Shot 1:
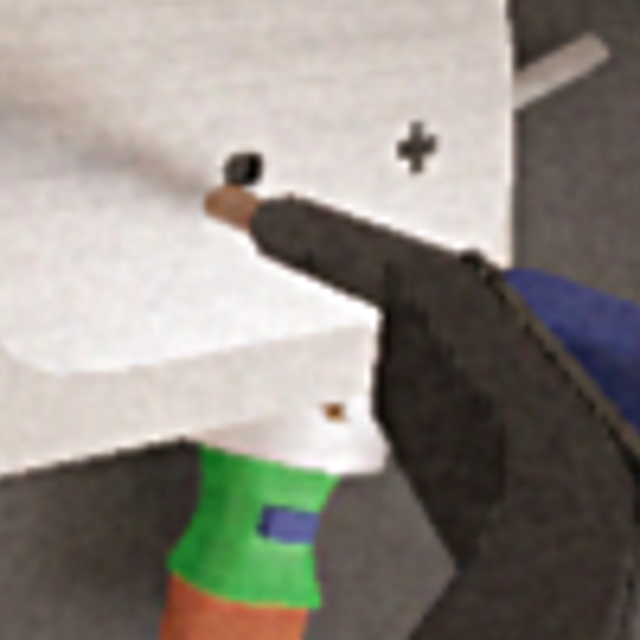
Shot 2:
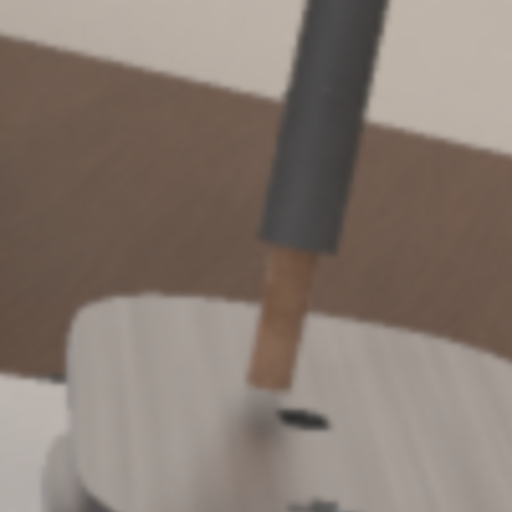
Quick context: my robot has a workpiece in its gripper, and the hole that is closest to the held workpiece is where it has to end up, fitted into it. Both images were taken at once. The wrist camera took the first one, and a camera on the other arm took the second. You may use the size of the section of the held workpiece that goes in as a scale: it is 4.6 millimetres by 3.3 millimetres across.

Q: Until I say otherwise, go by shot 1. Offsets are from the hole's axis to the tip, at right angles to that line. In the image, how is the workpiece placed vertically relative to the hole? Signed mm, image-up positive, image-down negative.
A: -3.6 mm

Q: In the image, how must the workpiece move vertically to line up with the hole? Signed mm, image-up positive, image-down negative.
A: +3.6 mm

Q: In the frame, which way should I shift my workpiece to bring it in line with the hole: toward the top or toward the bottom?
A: top

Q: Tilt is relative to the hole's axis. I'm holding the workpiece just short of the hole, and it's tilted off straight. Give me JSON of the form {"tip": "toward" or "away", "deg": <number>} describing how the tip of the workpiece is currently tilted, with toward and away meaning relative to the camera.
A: {"tip": "away", "deg": 9}

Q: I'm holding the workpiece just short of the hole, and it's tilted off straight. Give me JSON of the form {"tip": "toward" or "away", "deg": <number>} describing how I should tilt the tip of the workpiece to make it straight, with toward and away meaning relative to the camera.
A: {"tip": "toward", "deg": 9}

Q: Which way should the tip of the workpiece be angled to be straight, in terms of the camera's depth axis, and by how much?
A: Toward the camera, 9°

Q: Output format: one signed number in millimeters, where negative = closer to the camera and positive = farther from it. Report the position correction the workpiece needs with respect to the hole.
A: 2.1

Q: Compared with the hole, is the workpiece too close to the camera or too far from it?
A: Too close

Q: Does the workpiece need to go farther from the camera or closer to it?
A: Farther from the camera, by 2.1 mm.
